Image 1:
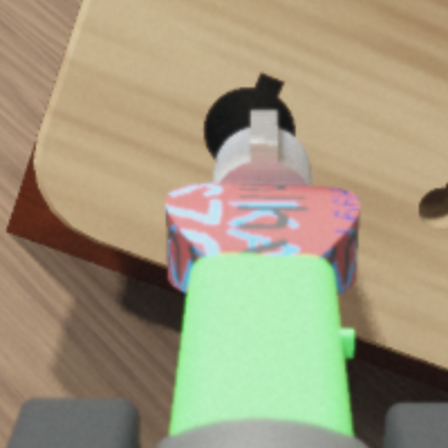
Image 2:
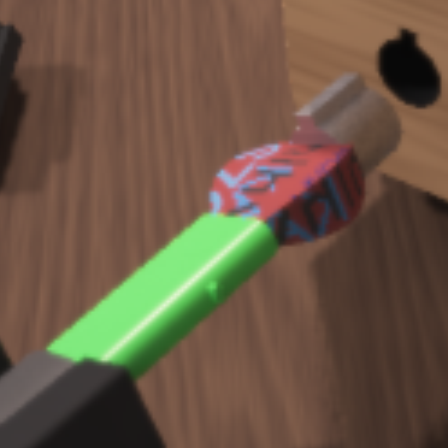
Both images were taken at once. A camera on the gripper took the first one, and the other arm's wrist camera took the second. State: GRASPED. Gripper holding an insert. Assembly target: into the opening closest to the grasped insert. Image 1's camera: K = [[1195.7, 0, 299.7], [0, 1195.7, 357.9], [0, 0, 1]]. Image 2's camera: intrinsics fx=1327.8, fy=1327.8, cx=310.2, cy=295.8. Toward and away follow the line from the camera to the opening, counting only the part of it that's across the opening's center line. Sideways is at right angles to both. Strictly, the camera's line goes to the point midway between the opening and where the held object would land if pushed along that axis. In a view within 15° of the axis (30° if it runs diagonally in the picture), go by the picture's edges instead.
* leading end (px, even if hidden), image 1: (263, 171)
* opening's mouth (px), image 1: (249, 132)
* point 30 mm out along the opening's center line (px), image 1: (246, 221)
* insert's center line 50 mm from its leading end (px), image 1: (262, 375)
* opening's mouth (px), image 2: (408, 73)
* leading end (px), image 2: (371, 118)
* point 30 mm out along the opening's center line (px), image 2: (291, 175)
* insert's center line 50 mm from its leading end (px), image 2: (149, 313)
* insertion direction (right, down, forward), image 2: [0.61, -0.59, 0.54]
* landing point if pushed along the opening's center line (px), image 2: (418, 76)
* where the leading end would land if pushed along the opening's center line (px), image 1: (263, 136)
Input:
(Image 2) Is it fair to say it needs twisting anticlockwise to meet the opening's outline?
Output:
No
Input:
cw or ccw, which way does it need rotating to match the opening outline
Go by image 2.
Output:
cw
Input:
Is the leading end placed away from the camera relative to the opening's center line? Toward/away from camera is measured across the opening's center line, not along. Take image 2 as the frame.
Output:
no
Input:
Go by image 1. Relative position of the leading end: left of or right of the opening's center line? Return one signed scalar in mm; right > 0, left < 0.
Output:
1.8
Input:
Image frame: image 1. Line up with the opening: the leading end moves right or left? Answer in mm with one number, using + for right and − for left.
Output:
-1.8
